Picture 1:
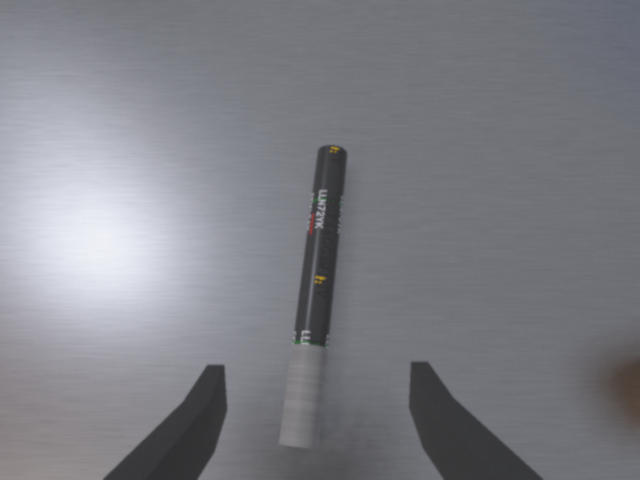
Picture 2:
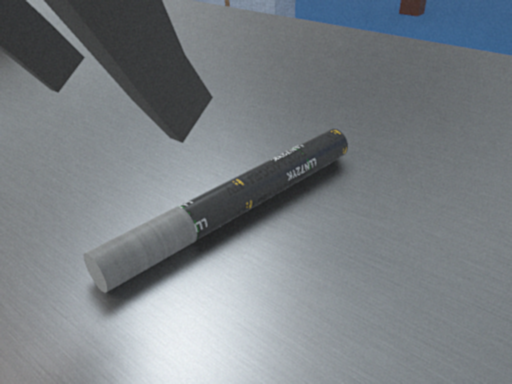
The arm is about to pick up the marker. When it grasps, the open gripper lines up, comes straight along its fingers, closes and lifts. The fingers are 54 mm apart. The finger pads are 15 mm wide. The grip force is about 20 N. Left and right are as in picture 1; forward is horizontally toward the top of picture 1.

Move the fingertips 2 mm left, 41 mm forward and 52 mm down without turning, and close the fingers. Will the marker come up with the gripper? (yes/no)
no

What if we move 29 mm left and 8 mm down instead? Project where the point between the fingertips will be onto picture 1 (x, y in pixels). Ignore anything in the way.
[225, 387]

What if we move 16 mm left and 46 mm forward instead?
[271, 239]
